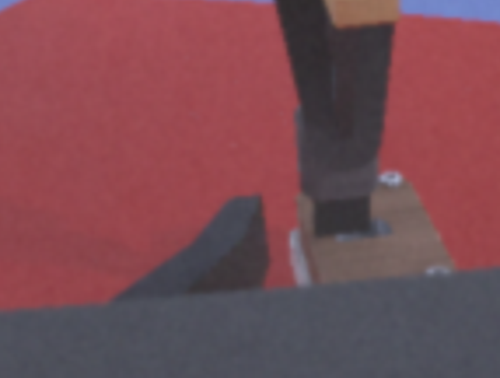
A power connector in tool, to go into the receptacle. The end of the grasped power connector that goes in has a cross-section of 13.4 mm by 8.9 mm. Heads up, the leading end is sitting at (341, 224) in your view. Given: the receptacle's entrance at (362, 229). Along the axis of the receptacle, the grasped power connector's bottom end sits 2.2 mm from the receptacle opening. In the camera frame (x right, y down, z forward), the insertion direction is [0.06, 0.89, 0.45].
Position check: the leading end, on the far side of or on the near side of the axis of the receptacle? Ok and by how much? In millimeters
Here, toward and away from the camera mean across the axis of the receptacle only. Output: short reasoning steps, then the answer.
Leading end at (341, 224), receptacle at (362, 229)
Gap along the axis ≈ 2.2 mm
Pushed straight in, it lands at (341, 232)
Its miss has a component of 1.7 px to the near side
Scale that way ≈ 2.0 px/mm
Offset = 1.7 / 2.0 = 0.8 mm
So: near side, 0.8 mm
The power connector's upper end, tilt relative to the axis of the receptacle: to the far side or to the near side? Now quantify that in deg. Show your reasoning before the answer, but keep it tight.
If it were straight, the power connector would be seen about 61° from end-on
It's seen about 54° from end-on
Its upper end leans 61 - 54 = 7° to the near side, so its leading end points to the far side
So: near side, 7°
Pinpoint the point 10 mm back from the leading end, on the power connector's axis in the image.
(339, 190)
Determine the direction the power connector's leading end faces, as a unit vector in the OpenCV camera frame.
[0.04, 0.83, 0.55]
